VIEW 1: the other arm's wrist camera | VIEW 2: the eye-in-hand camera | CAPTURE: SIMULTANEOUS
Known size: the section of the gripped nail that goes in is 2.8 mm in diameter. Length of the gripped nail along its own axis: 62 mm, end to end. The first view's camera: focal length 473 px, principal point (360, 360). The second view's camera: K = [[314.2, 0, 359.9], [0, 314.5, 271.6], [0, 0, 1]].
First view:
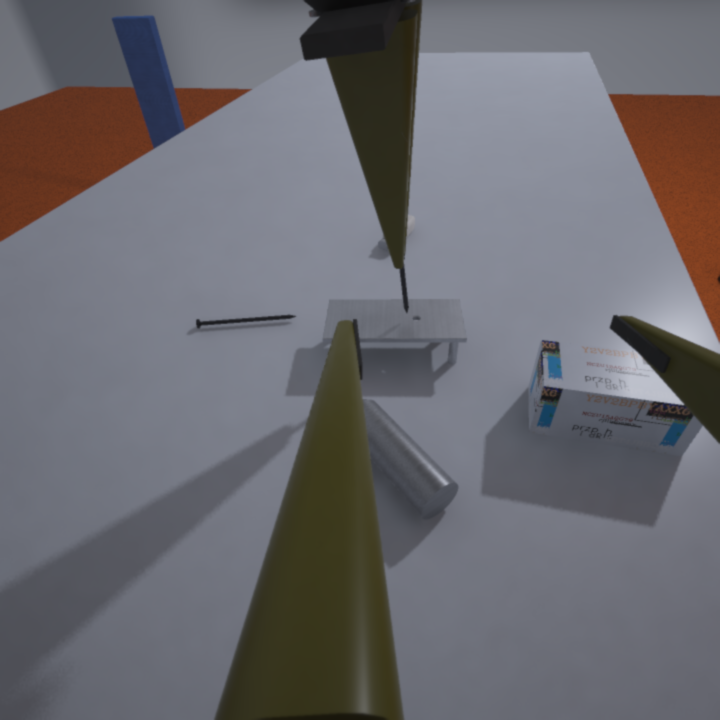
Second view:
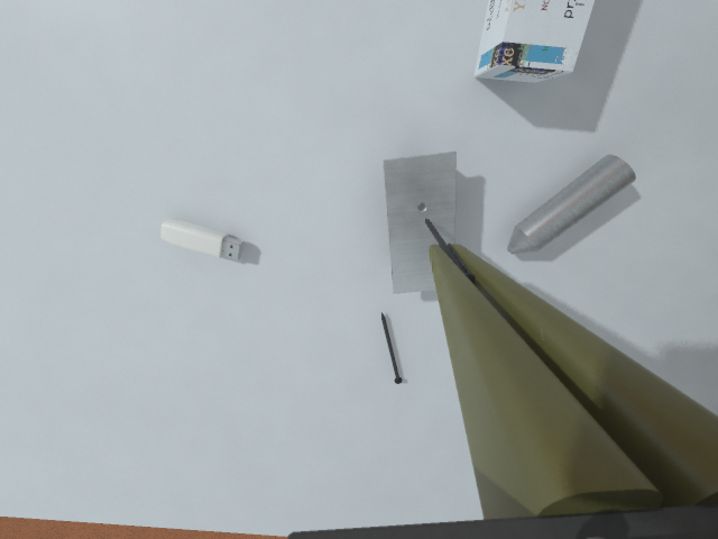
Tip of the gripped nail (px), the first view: (406, 313)
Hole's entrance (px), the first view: (416, 318)
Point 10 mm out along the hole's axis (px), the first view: (416, 303)
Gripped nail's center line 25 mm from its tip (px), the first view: (402, 276)
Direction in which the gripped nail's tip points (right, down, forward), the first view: [0.16, 0.69, 0.70]
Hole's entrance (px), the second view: (422, 207)
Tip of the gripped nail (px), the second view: (425, 218)
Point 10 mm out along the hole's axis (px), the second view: (425, 211)
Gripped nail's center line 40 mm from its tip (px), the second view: (448, 253)
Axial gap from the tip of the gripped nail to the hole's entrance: 0.004 m
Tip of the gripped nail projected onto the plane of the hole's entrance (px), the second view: (424, 216)
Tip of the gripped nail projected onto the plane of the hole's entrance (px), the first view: (406, 319)

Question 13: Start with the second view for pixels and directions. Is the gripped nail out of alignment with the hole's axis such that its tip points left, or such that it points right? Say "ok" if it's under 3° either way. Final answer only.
Left

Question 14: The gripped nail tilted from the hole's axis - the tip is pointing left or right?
Left

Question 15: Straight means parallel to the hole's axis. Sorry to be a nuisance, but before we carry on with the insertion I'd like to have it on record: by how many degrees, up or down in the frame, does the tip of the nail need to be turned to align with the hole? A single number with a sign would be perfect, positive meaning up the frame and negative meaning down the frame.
-6°

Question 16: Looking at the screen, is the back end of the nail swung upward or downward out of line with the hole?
downward

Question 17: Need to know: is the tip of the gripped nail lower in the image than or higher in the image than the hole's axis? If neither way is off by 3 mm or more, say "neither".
Lower

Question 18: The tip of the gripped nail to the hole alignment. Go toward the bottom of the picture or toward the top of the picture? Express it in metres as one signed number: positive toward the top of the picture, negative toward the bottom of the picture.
0.005

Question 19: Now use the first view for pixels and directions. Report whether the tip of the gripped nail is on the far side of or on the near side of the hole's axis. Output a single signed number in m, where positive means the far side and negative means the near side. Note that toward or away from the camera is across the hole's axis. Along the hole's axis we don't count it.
-0.001

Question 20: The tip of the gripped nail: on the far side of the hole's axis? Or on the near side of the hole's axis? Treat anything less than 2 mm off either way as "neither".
neither
